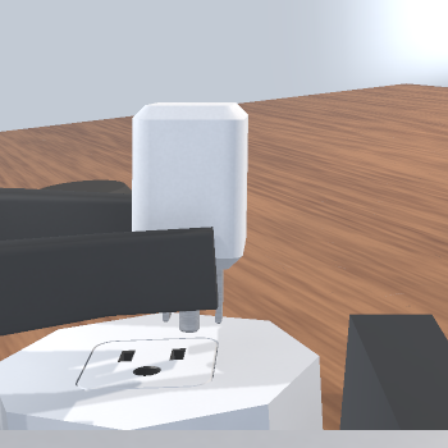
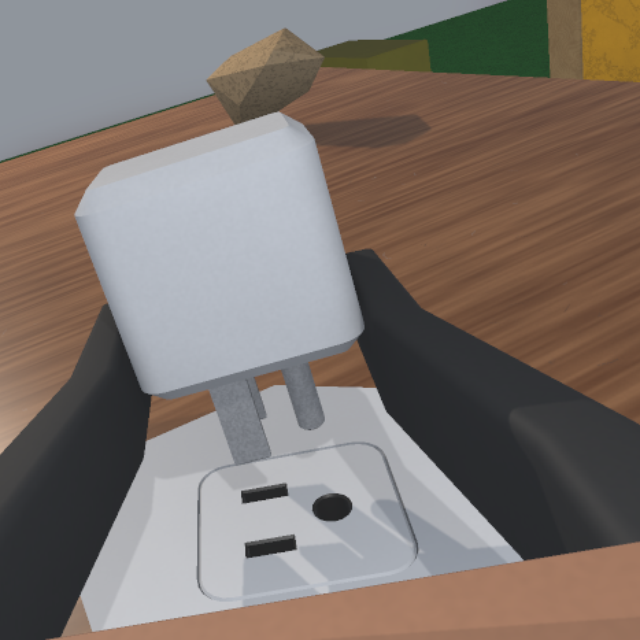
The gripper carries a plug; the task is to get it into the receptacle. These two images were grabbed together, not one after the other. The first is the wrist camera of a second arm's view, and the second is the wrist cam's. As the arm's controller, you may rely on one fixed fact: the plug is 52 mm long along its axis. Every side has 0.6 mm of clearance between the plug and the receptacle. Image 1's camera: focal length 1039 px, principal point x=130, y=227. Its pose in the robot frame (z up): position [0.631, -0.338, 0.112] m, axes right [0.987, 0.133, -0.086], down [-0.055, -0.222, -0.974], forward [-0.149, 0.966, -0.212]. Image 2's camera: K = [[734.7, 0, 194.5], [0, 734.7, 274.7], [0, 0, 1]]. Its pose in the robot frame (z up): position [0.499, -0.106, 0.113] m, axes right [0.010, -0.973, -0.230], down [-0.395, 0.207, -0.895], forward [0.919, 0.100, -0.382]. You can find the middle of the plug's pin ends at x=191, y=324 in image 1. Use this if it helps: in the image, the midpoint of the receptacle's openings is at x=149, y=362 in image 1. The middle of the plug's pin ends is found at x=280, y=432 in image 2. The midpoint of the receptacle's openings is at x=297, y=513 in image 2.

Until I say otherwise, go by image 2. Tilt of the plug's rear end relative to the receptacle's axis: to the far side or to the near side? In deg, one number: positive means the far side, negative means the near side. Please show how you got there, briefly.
If it were straight, the plug would be seen about 54° from end-on
It's seen about 59° from end-on
Its rear end leans 59 - 54 = 5° to the far side, so its bottom points to the near side
Answer: 5
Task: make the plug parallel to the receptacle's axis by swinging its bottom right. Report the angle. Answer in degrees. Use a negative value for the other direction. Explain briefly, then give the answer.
Bottom at x=280, y=432
50 mm back along its center line: x=192, y=163
If it were straight, that would be at x=218, y=161
The difference has a component of 26.0 px left
At about 6.54 px/mm, that's 26.0 / 6.54 = 4.0 mm
Its rear end leans asin(4.0 / 50) = 5° that way, so its bottom points right
Answer: -5
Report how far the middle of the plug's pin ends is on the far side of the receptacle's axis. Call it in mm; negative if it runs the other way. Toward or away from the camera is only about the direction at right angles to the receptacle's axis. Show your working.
Image 2: bottom at x=280, y=432, receptacle at x=297, y=513
Image 1: bottom at x=191, y=324, receptacle at x=149, y=362
Let g be the gap along the axis, d the offset away from image 2's camera, and s the offset to the right in image 2
s ≈ 0.2 mm
In image 2 it looks 13.8 mm out along the axis: 0.75 g + 0.66 d = 13.8
In image 1 it looks 10.6 mm across the axis (right is positive): 0.99 d - 0.11 s = 10.6
Solving: g = 9.0 mm, d = 10.7 mm
Answer: 10.7
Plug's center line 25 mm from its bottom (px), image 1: x=192, y=221
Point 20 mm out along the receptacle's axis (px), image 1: x=142, y=282
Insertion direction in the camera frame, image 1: [0.09, 0.97, 0.21]
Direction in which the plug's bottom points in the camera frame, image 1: [0.00, 0.99, 0.14]
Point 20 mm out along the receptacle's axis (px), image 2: x=274, y=415
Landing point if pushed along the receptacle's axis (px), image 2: x=289, y=472
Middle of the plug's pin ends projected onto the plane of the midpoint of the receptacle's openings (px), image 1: x=193, y=360
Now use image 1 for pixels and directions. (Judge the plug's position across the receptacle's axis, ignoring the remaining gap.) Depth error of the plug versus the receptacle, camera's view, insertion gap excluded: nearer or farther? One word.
nearer
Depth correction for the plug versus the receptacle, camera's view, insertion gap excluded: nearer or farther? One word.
farther
